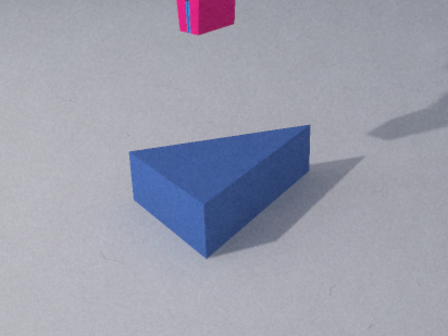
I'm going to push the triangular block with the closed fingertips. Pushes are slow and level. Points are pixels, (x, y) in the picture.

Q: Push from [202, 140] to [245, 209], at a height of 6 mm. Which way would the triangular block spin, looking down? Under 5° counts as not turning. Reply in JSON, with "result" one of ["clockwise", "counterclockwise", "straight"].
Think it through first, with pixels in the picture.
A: In the picture, it goes mostly down.
The center of mass is at [217, 182]. Projected to the push's height, it's at [218, 194].
The push's line passes right of the center of mass.
Pushing down, right of the center of mass, turns it clockwise.
Answer: {"result": "clockwise"}
